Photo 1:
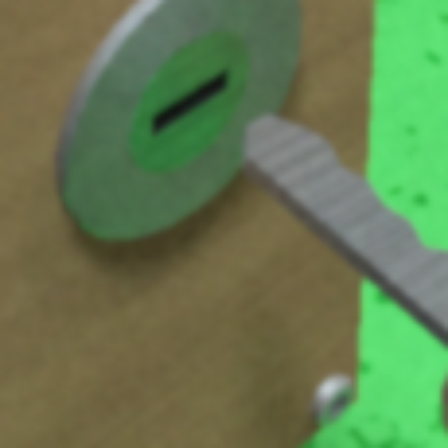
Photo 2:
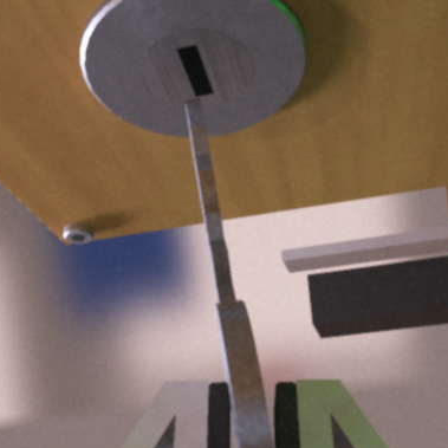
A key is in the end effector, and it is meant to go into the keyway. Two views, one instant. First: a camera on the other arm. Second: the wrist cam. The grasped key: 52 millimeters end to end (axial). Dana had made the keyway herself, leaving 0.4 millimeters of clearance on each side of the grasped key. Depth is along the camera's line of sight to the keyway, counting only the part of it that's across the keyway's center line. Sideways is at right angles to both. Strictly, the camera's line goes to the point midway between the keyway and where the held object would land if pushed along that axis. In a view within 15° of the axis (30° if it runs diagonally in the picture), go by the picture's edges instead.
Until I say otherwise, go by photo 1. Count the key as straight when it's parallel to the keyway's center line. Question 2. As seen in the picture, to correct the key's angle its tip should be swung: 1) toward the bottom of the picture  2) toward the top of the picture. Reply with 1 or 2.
1

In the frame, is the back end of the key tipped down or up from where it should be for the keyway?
down

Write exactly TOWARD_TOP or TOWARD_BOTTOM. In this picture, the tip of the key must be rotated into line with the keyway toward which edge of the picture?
TOWARD_BOTTOM

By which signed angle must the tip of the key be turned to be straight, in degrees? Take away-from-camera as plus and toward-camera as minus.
+5°

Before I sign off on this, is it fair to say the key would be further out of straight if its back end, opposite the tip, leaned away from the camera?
Yes

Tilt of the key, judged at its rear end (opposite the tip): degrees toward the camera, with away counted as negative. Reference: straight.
-5°

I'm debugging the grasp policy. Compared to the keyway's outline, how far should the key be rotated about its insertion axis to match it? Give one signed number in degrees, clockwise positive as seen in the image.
-11°

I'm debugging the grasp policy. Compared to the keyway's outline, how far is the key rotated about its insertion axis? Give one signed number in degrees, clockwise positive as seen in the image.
11°

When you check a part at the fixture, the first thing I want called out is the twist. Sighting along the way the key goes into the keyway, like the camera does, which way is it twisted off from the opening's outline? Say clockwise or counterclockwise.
clockwise

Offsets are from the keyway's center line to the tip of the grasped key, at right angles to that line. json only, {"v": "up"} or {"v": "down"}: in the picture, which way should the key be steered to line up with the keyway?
{"v": "down"}

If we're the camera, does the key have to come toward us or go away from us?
toward us

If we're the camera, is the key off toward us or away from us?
away from us
